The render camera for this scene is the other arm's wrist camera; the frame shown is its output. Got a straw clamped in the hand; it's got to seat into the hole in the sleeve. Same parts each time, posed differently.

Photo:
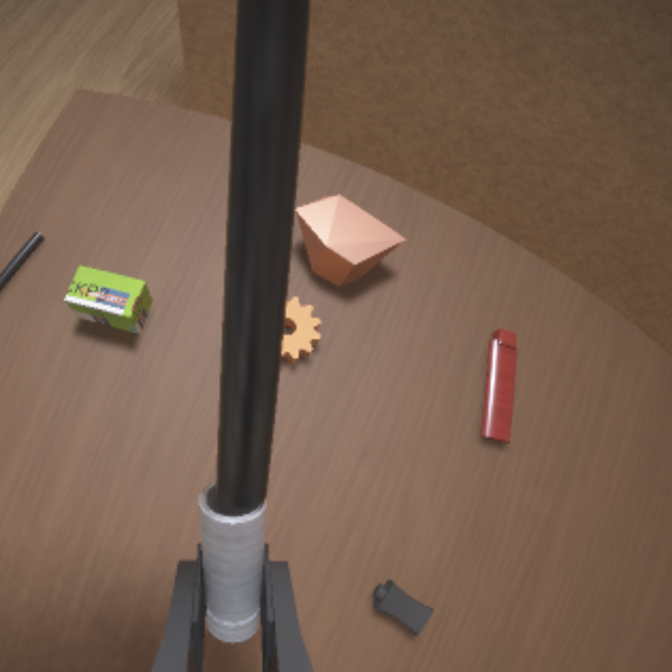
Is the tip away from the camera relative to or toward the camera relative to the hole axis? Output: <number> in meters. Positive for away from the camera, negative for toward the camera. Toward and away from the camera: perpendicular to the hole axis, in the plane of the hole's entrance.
-0.001

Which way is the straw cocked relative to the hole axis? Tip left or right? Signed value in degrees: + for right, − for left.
-3
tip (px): (241,492)
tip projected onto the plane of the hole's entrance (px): (241,500)

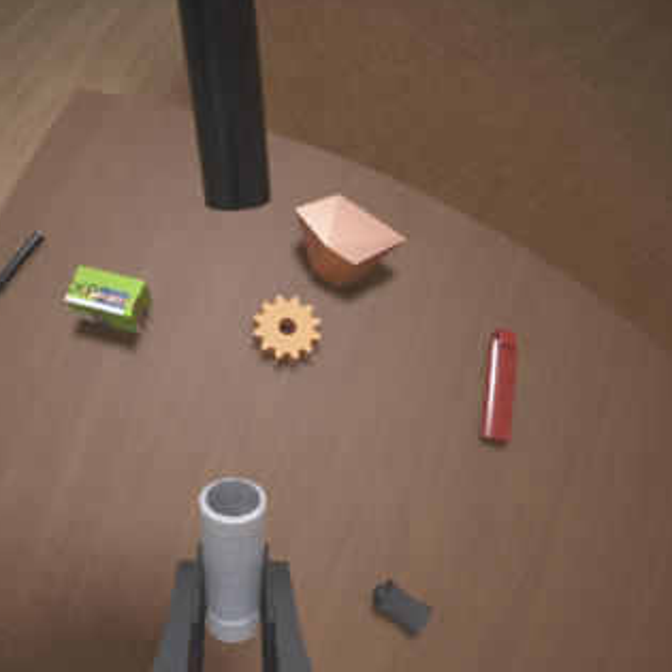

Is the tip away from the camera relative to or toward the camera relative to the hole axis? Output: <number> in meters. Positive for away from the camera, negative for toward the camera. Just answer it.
0.006

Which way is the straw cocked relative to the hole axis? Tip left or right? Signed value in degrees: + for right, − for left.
5
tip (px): (238,201)
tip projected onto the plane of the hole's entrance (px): (237,476)

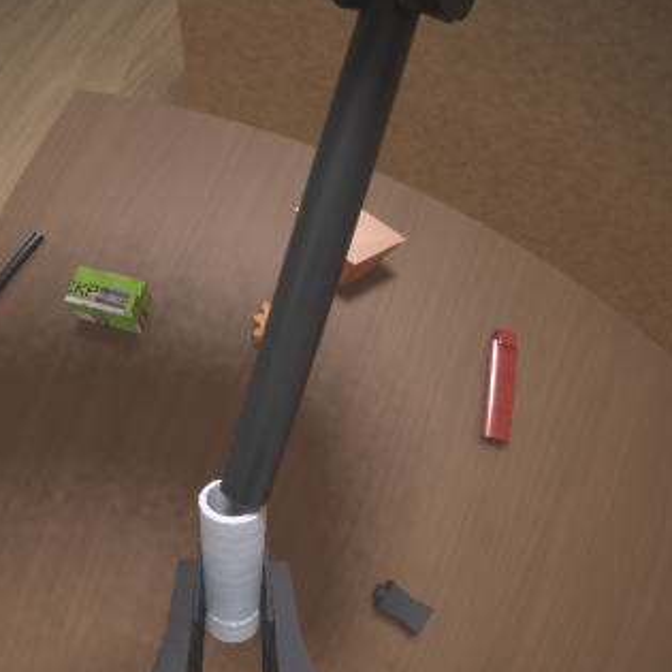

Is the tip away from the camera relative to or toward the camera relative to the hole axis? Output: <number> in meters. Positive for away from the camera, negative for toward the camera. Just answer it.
-0.001

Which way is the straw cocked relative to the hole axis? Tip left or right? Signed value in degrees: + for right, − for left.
-15
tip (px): (244,493)
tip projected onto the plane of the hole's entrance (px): (243,502)
